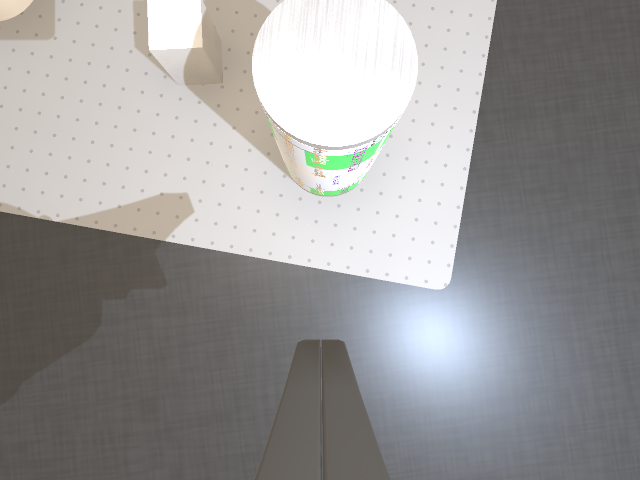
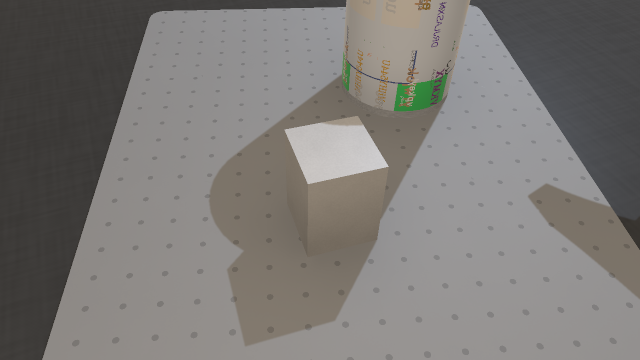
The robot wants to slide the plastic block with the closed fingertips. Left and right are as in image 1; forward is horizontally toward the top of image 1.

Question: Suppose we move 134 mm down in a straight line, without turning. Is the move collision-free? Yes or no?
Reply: Yes
